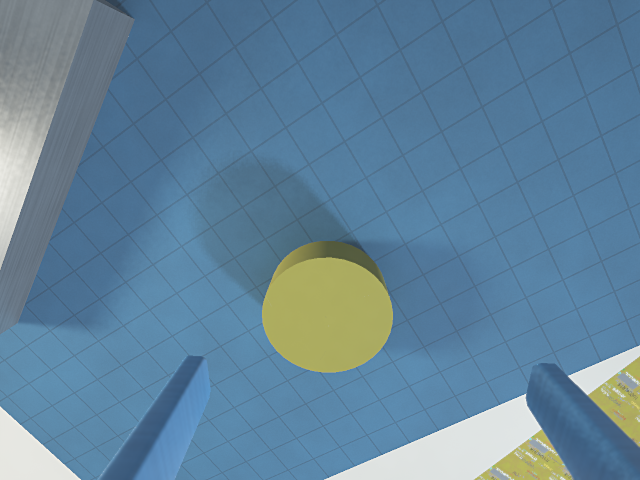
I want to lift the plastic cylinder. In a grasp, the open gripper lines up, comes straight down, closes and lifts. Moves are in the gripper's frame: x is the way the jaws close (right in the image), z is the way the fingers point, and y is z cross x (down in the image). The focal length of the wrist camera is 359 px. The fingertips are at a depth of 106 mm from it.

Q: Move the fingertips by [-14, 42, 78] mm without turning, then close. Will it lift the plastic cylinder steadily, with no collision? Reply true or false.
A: true

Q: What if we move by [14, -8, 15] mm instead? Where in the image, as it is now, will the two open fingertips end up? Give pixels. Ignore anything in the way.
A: [262, 323] and [553, 329]

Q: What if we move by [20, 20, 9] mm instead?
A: [280, 409] and [565, 416]

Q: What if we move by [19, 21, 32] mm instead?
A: [286, 365] and [526, 370]

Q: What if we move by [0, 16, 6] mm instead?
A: [219, 401] and [510, 409]
